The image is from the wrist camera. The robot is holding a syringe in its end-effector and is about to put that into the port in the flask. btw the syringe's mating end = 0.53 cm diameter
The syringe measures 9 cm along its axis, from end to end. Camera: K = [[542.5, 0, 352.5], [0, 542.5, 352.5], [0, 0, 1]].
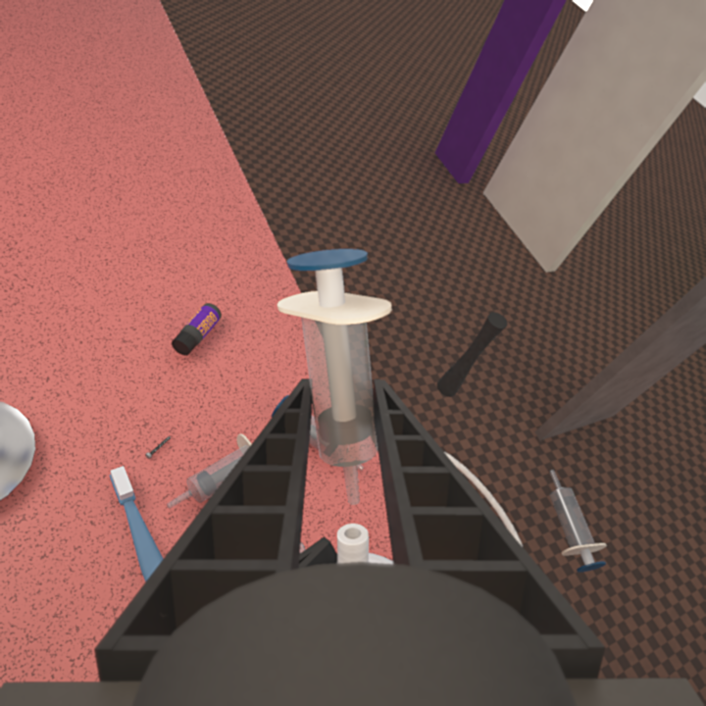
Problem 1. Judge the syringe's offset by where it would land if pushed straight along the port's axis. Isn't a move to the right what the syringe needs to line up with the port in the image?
No
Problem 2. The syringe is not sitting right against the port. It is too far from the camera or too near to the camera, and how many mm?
Too far from the camera, by 15.1 mm.
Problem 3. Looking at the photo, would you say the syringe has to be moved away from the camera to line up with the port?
No
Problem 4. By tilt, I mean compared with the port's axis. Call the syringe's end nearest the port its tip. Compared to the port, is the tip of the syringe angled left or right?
Right.
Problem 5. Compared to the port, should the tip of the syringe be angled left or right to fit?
Left.
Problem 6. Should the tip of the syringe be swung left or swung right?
It should be swung left.
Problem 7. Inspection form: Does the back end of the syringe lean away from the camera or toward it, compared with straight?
The back end leans 2° away from the camera.
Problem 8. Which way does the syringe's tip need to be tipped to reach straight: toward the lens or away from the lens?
Away from the lens, by 2°.
